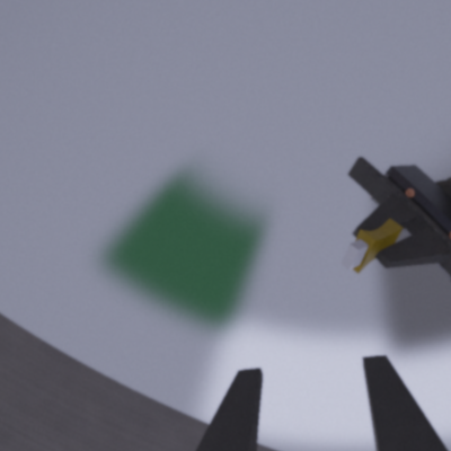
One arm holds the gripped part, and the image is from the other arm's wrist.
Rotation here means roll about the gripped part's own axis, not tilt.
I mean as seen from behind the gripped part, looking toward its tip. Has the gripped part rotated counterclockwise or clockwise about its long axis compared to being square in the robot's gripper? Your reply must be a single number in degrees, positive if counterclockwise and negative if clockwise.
-10

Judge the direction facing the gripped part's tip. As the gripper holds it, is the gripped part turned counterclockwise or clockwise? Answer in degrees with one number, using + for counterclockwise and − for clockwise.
10
